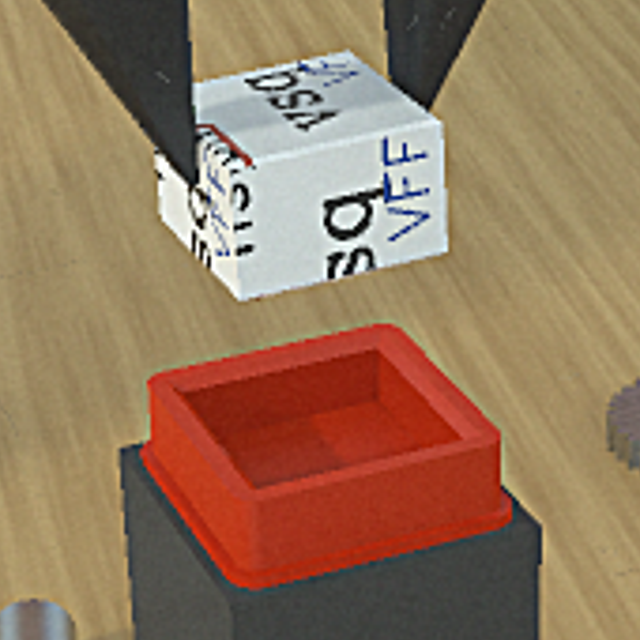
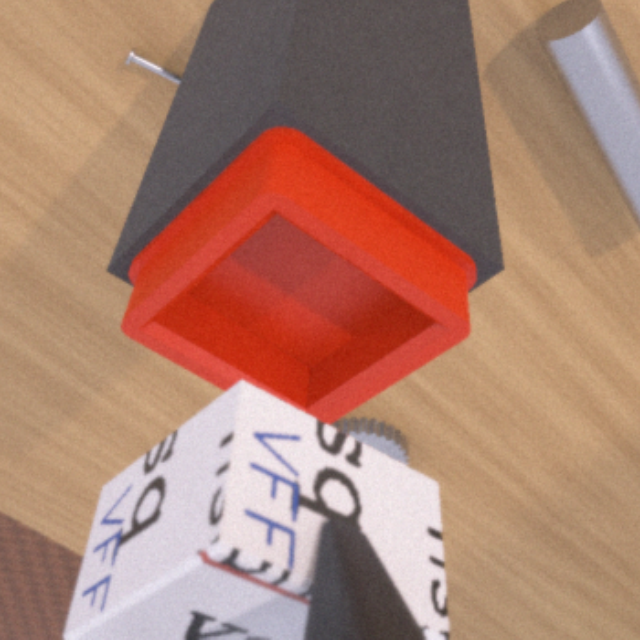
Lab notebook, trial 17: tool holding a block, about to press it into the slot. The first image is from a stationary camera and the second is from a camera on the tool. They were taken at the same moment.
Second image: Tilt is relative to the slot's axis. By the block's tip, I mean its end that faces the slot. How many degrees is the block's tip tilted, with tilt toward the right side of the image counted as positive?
-2°

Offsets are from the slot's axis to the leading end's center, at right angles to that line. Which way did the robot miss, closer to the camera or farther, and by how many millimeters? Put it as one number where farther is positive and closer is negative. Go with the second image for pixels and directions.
-5 mm

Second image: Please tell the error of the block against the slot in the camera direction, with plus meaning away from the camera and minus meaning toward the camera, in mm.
-5 mm

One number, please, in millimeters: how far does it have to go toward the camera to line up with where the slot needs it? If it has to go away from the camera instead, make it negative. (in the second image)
-5 mm

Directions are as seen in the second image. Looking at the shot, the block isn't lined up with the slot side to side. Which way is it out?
Left
